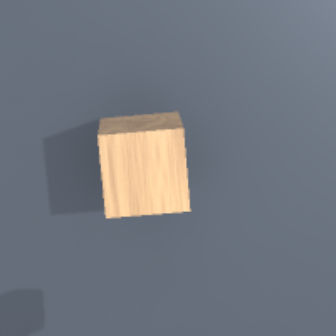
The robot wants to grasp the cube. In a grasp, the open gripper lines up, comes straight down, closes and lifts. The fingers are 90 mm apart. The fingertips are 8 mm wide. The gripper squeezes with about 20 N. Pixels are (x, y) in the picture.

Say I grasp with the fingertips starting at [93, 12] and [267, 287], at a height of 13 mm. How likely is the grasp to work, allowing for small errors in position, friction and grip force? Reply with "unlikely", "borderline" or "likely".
borderline
